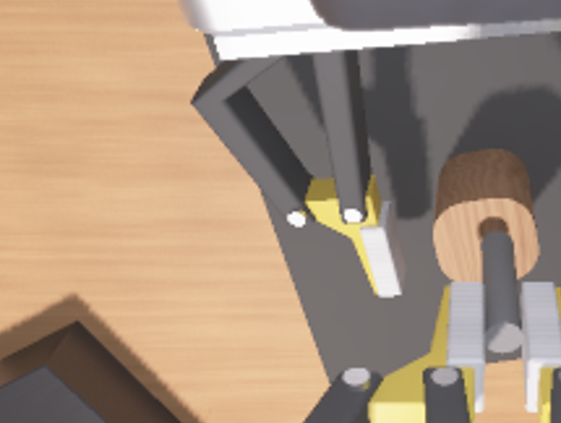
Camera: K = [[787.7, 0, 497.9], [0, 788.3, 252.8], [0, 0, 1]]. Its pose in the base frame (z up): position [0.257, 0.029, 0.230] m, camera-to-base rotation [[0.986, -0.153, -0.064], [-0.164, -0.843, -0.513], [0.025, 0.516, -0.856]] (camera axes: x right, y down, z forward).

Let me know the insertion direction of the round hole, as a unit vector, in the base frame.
[0.00, 0.00, -1.00]
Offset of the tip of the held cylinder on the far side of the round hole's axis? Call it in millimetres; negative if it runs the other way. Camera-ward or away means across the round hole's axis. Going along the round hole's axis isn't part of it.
-10
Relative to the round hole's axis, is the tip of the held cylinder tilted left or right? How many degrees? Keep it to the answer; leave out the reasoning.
left, 1°
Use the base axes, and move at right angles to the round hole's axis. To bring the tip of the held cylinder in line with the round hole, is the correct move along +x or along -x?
-x
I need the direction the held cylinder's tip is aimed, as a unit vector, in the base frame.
[-0.01, 0.04, -1.00]
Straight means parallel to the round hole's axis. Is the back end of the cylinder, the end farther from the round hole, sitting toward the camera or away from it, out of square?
Away from it
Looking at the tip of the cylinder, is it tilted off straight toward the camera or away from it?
Toward
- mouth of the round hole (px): x=493, y=230
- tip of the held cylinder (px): x=497, y=244
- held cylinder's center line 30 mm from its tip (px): x=502, y=322
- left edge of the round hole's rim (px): x=478, y=231
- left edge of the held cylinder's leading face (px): x=480, y=245
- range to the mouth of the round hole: 21.5 cm
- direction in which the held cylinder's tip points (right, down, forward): [-0.04, -0.55, 0.84]
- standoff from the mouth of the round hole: 24 mm
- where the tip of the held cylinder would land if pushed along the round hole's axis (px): x=494, y=199
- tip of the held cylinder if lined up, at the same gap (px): x=495, y=278
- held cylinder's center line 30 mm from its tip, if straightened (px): x=500, y=318
